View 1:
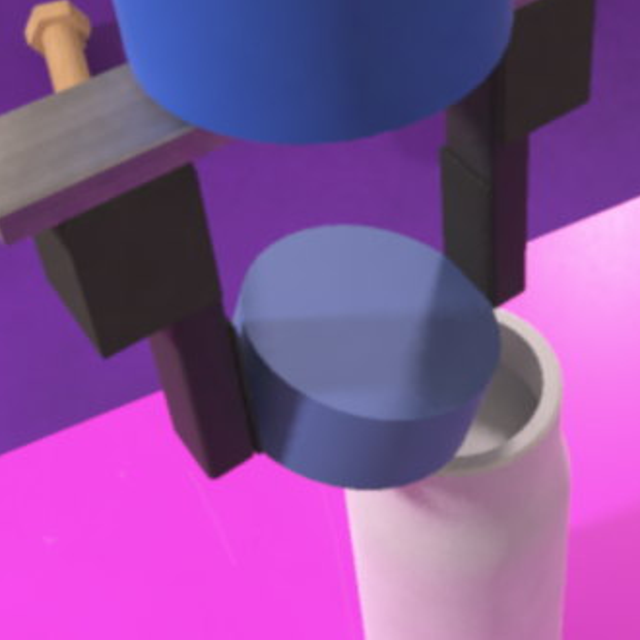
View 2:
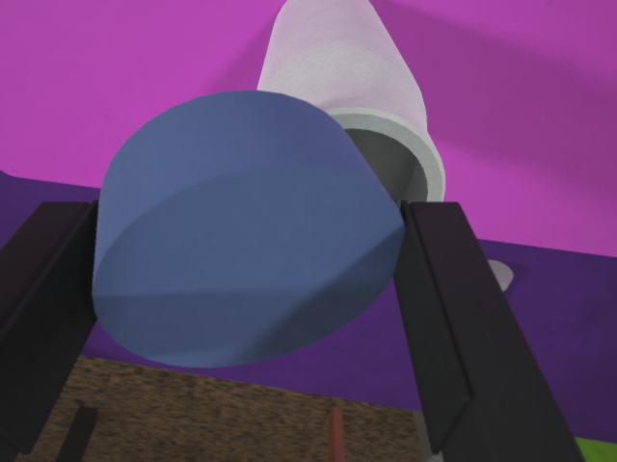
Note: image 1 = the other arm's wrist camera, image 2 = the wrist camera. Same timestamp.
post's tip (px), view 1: x=455, y=381
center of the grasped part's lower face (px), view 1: x=349, y=385
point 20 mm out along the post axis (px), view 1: x=453, y=314
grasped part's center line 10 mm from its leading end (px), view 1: x=362, y=349
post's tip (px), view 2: x=345, y=203
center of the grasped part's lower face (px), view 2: x=242, y=210
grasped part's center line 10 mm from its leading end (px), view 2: x=253, y=249
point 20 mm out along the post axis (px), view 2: x=353, y=270
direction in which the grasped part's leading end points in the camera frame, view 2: [-0.30, -0.70, 0.65]
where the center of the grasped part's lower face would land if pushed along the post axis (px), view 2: x=248, y=182
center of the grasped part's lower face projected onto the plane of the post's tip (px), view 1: x=353, y=416
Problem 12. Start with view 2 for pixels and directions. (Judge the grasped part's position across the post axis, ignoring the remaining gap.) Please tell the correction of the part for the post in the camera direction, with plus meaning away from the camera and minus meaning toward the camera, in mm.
+4.6 mm
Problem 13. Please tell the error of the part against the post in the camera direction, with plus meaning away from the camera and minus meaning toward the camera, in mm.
-4.6 mm
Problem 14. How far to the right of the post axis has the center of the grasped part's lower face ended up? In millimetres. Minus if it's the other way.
-20.6
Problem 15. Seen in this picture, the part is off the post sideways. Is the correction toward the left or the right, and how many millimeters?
Toward the right, 20.6 mm
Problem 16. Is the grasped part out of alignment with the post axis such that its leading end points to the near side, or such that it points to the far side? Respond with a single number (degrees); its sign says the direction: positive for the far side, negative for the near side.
-6
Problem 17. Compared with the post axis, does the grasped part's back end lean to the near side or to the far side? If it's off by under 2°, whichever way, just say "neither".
far side
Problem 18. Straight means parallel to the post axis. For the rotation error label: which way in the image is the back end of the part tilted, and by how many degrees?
Right, 18°
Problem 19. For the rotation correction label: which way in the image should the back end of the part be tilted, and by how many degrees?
Left, 18°
